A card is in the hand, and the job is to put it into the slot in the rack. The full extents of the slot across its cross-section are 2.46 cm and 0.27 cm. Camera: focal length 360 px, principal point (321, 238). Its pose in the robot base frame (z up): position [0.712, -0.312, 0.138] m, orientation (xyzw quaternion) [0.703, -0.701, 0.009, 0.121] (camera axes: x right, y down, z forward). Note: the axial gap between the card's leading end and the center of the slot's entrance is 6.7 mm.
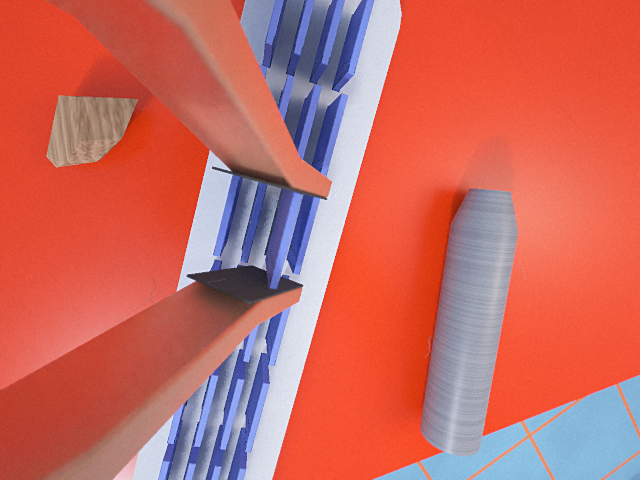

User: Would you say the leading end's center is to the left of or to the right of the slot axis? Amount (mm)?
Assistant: 0.2 mm left

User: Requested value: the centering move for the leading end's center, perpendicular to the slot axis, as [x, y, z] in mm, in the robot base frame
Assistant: [0.2, -0.2, 0.0]

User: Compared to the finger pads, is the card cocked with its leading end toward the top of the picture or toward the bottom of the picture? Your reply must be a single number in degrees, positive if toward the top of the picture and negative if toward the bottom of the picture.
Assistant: 0.0

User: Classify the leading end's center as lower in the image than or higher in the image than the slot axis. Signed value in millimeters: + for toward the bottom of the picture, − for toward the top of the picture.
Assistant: 0.2

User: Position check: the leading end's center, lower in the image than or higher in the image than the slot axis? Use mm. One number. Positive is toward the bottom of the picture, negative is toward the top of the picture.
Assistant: 0.2

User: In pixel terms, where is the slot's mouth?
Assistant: (276, 221)

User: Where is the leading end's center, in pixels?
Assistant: (277, 224)

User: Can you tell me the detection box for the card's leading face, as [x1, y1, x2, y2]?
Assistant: [265, 187, 290, 260]

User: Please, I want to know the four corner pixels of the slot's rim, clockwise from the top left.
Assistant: (281, 185), (289, 187), (271, 257), (263, 255)

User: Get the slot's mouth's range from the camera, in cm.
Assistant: 12.4 cm

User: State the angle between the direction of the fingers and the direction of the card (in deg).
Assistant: 32.8

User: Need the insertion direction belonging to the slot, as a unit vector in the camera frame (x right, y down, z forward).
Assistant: [-0.18, -0.16, 0.97]

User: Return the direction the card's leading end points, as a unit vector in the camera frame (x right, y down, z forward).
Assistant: [-0.18, -0.16, 0.97]

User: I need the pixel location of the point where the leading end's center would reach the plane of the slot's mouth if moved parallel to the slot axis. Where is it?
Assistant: (276, 222)
